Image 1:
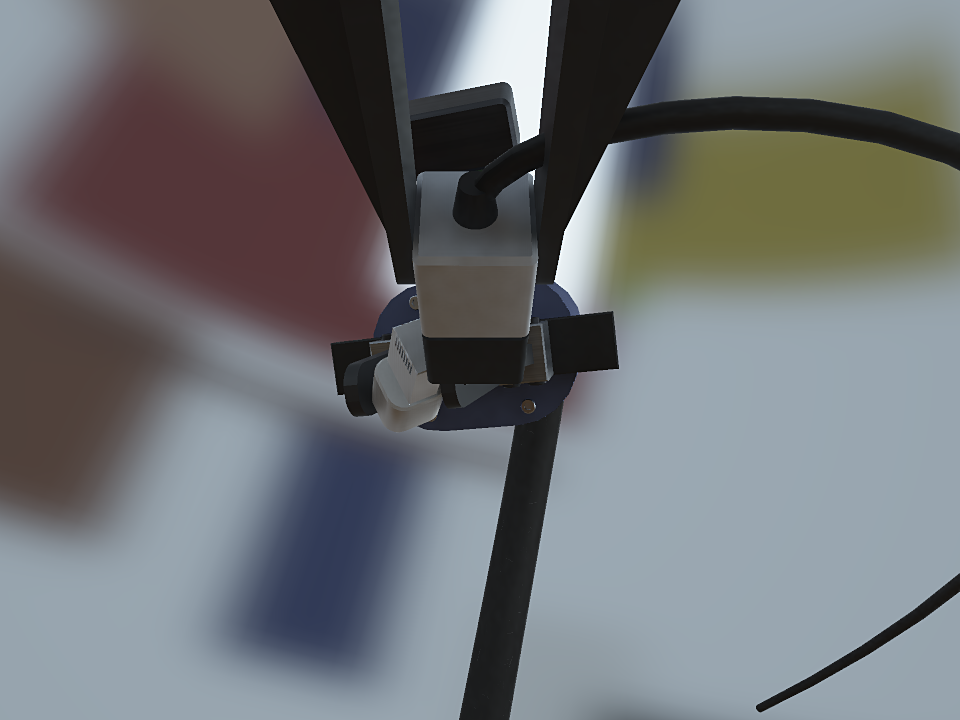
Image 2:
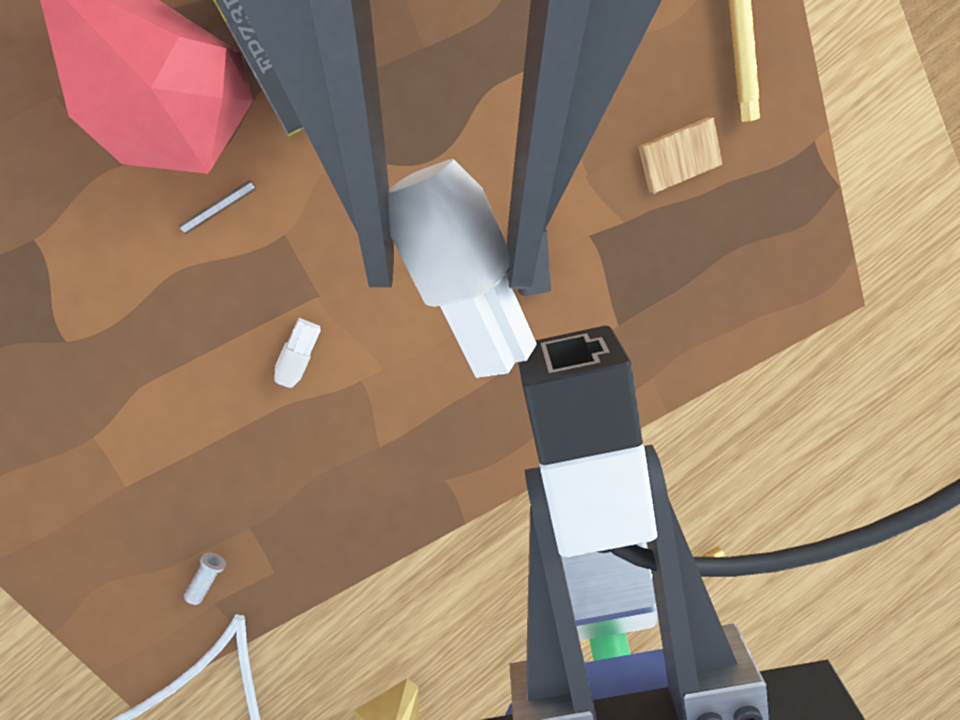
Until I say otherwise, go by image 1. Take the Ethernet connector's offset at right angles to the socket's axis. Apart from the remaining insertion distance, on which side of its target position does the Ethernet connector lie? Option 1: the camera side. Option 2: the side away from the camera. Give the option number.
2
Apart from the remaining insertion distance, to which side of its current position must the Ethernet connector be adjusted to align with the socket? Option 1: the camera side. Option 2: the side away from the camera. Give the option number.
1
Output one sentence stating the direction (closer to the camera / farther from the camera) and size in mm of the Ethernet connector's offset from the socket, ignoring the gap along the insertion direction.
The Ethernet connector is 1.5 mm farther from the camera.
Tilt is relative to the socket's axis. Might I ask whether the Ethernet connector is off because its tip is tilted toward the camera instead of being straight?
Yes
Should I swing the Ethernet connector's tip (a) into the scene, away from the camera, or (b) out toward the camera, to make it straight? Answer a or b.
a
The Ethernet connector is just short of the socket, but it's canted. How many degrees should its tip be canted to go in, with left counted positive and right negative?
+11°
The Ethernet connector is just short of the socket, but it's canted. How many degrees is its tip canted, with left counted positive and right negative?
-11°
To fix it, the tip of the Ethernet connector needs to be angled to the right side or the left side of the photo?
It needs to be angled to the left side.
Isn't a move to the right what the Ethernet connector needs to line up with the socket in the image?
Yes
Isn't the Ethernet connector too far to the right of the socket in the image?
No
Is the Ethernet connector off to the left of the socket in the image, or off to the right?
It's off to the left.
